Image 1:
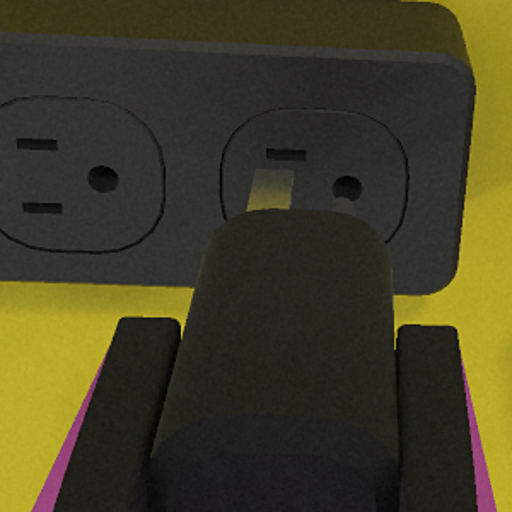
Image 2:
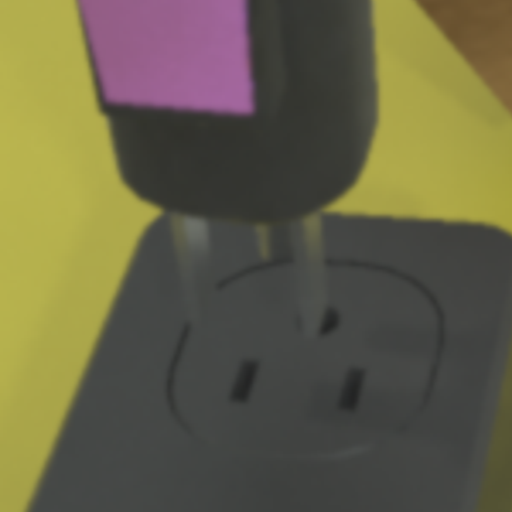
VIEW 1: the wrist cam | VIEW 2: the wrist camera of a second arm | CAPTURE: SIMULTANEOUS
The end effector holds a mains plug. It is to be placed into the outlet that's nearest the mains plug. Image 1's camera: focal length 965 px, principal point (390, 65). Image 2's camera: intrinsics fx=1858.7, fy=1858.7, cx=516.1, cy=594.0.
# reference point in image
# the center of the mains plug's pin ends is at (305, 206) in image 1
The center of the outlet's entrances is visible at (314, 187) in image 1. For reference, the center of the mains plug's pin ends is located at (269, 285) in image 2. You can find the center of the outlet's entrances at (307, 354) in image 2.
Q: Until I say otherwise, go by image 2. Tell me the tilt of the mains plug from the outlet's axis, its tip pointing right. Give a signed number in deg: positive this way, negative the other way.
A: -2
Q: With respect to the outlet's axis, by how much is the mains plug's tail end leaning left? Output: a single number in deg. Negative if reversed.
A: -2
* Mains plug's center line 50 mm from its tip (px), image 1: (281, 436)
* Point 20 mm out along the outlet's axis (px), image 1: (308, 250)
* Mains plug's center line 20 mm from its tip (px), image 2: (250, 139)
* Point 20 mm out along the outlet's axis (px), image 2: (285, 219)
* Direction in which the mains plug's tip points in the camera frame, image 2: [0.00, 0.63, 0.78]
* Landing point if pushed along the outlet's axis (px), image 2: (282, 358)
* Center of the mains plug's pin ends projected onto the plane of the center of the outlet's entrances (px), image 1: (309, 173)
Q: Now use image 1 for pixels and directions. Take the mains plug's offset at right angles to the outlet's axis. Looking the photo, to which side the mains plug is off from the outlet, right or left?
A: Left
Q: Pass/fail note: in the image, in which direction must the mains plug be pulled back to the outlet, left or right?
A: Right
